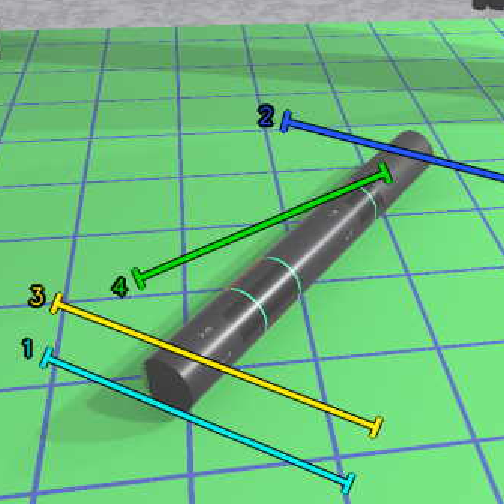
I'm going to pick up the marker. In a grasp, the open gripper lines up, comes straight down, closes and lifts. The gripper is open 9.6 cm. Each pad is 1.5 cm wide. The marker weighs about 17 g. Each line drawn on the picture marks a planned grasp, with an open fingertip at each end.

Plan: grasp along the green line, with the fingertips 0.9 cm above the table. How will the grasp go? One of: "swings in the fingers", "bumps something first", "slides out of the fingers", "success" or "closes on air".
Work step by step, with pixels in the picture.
Open fingertips: [138, 278] and [385, 173]
Way in: a finger hits the marker at [389, 155].
Answer: bumps something first
